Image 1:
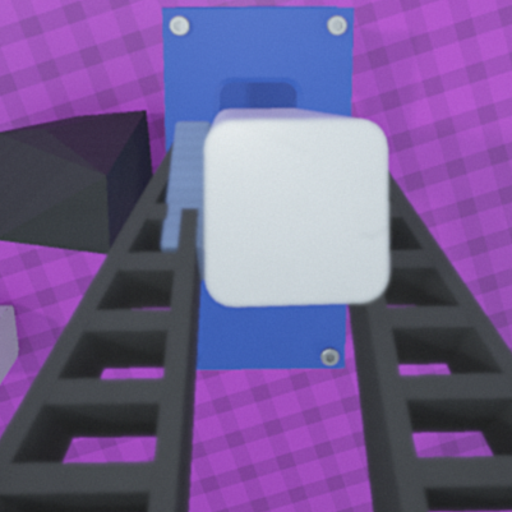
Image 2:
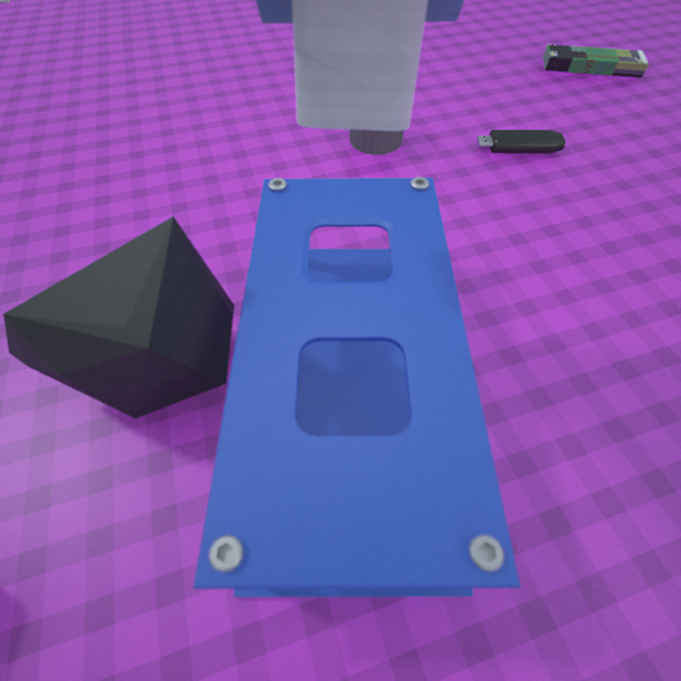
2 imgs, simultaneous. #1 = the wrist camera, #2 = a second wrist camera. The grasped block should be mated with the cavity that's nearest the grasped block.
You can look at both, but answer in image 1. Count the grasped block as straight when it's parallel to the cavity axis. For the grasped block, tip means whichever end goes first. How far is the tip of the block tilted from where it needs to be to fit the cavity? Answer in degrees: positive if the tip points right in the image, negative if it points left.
-2°

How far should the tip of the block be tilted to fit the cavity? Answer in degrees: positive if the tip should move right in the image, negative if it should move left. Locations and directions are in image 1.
+2°

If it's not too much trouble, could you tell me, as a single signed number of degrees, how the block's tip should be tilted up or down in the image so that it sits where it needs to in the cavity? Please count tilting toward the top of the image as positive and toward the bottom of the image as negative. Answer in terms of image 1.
+10°

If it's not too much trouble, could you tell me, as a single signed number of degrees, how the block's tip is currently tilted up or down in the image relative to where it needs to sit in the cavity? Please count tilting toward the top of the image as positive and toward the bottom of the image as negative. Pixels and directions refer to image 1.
-10°
